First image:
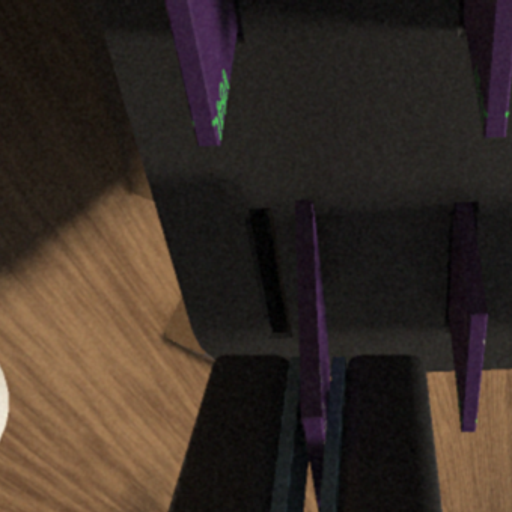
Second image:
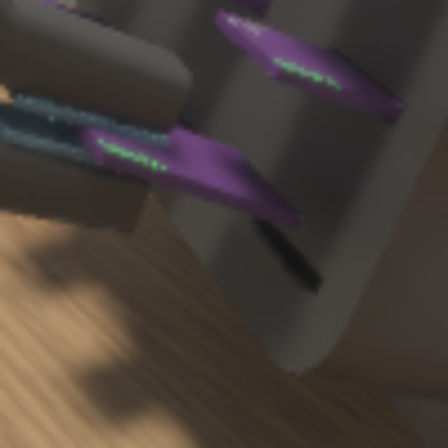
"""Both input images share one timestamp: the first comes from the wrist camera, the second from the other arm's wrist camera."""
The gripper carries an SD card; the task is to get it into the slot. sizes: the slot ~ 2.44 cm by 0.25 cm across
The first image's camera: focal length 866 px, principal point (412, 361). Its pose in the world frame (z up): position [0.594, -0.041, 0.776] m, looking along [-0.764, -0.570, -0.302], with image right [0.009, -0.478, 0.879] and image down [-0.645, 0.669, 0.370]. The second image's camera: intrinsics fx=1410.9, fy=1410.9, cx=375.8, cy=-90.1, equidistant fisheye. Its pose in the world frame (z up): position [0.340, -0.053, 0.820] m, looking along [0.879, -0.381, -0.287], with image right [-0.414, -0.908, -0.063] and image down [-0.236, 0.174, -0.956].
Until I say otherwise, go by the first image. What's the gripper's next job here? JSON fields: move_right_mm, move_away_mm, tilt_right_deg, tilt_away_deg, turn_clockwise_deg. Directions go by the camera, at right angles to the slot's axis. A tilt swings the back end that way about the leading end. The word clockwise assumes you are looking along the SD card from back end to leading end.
{"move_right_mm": -5.6, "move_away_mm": 6.7, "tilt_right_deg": -3, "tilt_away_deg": -2, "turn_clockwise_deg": 0}
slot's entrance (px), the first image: (269, 278)
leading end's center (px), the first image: (312, 266)
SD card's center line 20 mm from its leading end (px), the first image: (317, 389)
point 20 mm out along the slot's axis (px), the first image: (260, 392)
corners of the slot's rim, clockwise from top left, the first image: (247, 212), (267, 211), (288, 335), (271, 336)
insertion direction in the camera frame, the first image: [-0.05, -0.77, 0.63]
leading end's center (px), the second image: (265, 187)
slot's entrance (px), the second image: (283, 250)
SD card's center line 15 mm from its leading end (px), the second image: (179, 157)
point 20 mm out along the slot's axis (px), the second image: (161, 216)
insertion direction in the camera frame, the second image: [0.80, 0.35, 0.49]
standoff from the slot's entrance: 3.7 mm
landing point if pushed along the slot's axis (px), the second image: (286, 194)
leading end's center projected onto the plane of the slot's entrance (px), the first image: (312, 246)

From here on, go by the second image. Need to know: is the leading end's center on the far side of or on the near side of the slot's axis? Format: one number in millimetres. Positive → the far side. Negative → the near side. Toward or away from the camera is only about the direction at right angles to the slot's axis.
3.5
